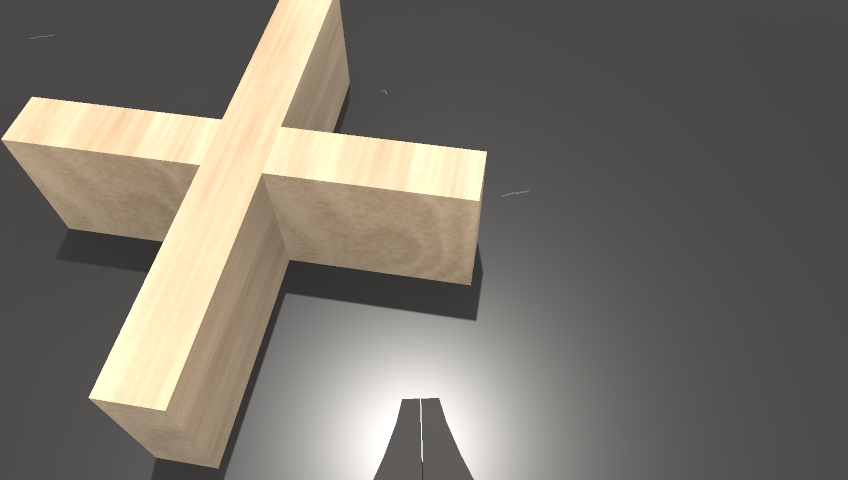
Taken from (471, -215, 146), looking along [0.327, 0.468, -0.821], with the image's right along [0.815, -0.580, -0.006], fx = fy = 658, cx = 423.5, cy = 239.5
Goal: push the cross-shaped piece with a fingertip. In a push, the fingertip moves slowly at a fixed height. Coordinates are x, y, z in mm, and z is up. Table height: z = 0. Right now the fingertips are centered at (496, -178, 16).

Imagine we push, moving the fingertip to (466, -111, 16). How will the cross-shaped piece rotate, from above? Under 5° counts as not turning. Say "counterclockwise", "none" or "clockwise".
clockwise
